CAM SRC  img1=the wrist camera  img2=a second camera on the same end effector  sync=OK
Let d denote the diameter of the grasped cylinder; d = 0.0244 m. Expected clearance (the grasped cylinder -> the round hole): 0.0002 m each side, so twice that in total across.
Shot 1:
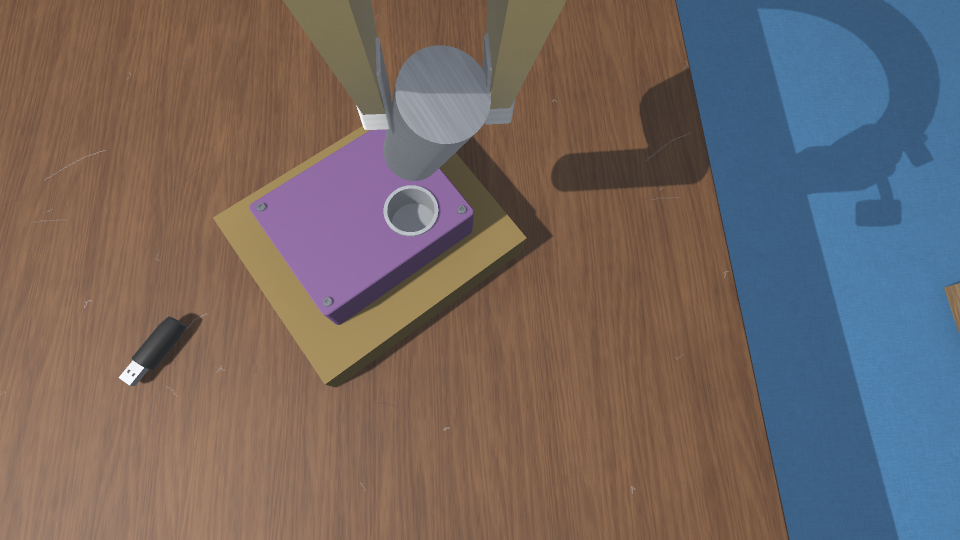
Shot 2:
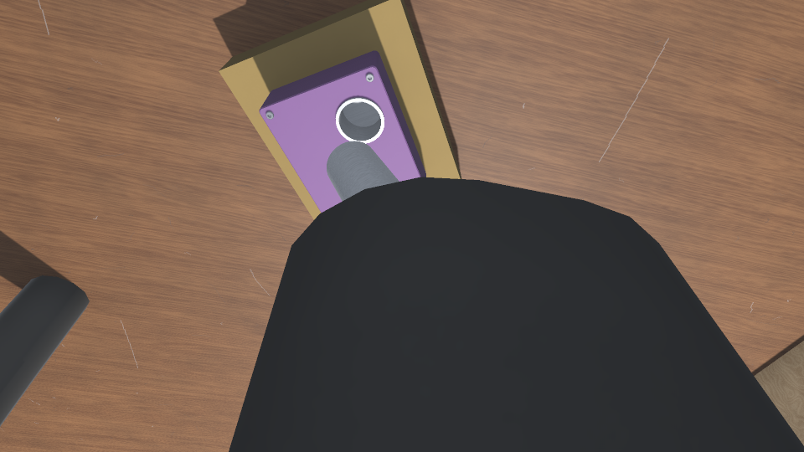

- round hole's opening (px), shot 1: (411, 210)
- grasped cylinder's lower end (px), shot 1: (413, 151)
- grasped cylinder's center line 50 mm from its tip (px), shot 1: (428, 124)
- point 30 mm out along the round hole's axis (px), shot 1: (405, 184)
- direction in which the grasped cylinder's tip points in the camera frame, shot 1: [-0.22, -0.06, 0.97]
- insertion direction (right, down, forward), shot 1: [-0.04, 0.29, 0.96]
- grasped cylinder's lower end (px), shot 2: (352, 165)
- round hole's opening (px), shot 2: (360, 121)
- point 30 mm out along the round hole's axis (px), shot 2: (355, 146)
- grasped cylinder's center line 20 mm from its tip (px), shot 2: (365, 184)
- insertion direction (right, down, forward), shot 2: [0.00, -0.63, 0.78]
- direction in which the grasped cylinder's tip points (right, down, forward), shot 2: [-0.38, -0.52, 0.76]
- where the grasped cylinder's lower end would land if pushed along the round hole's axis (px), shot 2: (361, 112)
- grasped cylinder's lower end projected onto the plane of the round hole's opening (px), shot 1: (422, 209)

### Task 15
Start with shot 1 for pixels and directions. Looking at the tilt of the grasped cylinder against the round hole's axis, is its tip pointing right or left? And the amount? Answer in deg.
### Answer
left, 6°

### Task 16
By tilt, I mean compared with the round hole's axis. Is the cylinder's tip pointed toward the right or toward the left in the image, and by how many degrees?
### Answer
Toward the left, 6°

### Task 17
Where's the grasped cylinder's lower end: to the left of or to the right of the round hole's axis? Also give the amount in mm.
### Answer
right, 6.2 mm

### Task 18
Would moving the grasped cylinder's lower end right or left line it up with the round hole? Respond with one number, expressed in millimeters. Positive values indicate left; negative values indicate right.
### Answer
6.2

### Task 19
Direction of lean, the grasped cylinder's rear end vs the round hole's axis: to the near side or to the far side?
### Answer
near side

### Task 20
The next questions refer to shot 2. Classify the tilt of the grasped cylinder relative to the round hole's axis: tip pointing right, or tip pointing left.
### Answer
left
